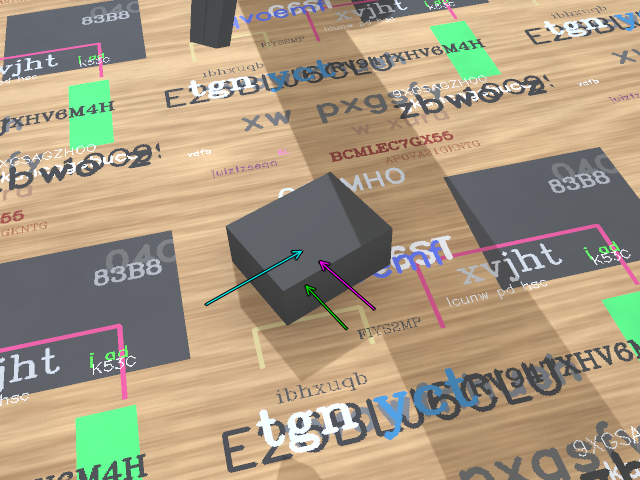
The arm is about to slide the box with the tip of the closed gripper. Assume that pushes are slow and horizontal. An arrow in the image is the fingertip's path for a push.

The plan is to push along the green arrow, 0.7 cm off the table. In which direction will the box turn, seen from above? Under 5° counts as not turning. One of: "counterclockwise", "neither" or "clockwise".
clockwise
